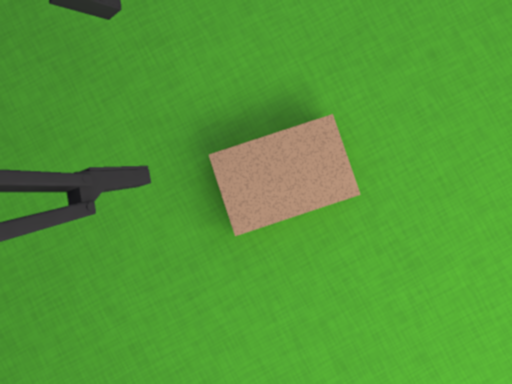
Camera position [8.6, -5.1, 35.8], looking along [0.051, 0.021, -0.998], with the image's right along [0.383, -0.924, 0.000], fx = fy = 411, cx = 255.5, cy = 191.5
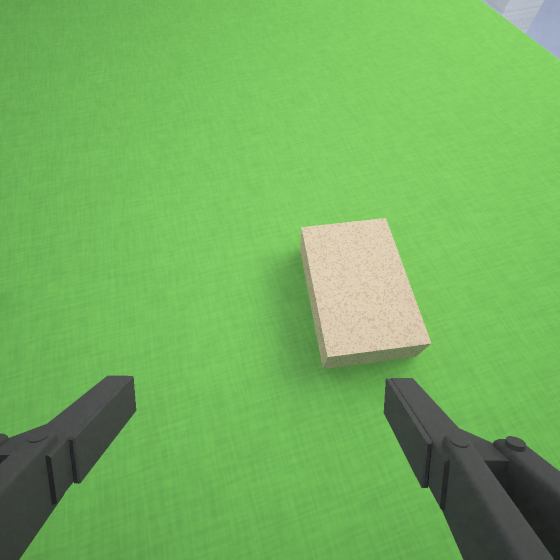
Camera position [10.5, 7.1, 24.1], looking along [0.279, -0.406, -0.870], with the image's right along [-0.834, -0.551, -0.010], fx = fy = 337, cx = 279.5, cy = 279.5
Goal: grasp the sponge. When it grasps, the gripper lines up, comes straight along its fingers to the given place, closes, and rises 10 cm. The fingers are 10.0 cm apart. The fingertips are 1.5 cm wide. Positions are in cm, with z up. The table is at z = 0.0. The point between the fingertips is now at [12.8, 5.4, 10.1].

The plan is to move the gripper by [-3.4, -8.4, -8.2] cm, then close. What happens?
It's held firmly, and lifts cleanly.

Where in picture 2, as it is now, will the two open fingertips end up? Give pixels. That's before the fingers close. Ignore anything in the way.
[305, 339] and [451, 340]

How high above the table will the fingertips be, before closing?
1.9 cm
